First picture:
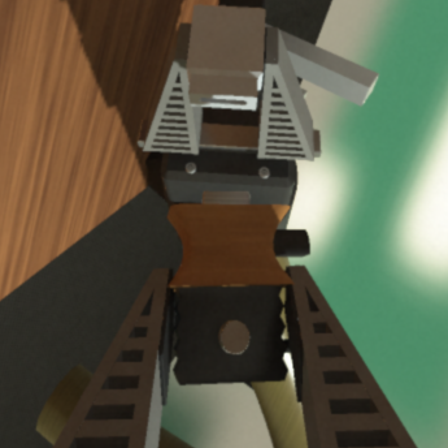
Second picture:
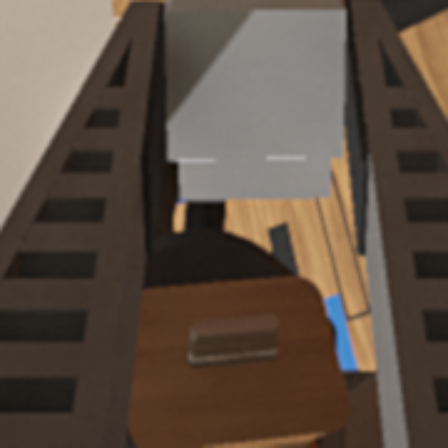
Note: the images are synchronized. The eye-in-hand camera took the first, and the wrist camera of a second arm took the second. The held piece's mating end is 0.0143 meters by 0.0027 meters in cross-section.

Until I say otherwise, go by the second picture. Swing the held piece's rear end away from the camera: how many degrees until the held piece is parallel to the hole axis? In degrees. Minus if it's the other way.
1
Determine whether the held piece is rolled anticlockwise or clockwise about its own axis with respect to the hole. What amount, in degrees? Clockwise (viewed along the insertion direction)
Clockwise, 9 degrees
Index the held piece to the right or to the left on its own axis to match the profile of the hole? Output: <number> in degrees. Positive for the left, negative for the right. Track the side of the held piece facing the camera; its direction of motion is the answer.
9
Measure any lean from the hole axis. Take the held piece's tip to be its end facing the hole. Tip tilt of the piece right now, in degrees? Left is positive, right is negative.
-5°
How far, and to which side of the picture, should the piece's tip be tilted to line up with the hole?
5° to the left
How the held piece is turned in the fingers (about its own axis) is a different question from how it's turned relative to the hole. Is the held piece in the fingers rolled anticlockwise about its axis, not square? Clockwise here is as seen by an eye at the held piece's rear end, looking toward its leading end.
No
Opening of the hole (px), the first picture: (222, 101)
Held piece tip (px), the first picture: (226, 192)
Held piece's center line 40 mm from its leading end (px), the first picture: (228, 350)
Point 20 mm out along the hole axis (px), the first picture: (218, 162)
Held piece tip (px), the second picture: (235, 325)
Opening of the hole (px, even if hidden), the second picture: (255, 169)
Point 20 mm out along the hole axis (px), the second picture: (255, 278)
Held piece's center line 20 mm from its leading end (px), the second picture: (225, 427)
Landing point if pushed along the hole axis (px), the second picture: (234, 169)
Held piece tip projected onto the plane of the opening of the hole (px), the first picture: (232, 102)
